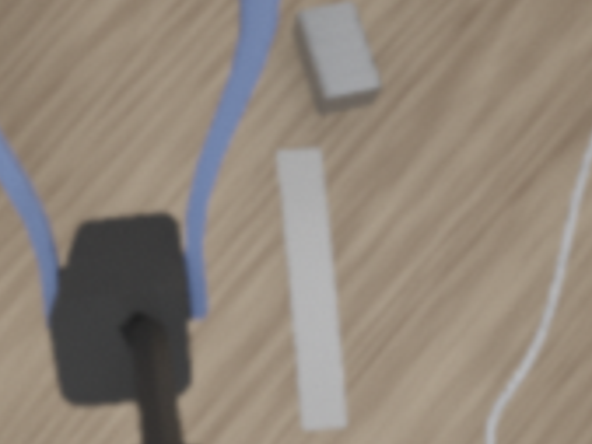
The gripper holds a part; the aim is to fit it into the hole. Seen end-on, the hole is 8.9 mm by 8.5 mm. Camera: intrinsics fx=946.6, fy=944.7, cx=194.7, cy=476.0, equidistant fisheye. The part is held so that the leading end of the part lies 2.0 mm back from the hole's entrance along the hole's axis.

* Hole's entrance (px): (139, 331)
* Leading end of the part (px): (148, 332)
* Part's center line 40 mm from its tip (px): (159, 424)
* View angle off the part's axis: 24°
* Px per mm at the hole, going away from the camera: 4.3
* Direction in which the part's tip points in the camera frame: [-0.09, -0.54, 0.84]
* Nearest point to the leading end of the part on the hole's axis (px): (139, 335)
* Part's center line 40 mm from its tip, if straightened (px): (146, 416)
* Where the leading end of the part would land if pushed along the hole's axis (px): (148, 329)

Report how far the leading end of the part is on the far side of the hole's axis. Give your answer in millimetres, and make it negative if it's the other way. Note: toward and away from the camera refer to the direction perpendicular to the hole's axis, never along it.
-0.7

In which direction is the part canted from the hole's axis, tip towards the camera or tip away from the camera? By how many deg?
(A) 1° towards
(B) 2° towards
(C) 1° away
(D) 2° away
B

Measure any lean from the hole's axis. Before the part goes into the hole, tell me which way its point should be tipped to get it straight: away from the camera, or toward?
Away

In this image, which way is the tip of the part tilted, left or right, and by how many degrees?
Left, 4 degrees

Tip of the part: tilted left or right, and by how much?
Left by 4°
